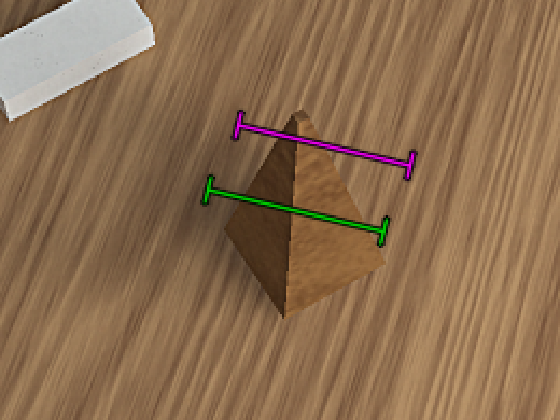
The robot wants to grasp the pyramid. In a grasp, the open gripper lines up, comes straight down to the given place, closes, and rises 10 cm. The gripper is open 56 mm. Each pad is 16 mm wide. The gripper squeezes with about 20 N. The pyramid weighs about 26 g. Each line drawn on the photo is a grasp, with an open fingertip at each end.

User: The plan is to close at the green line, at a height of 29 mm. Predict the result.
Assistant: It's held firmly, and lifts cleanly.
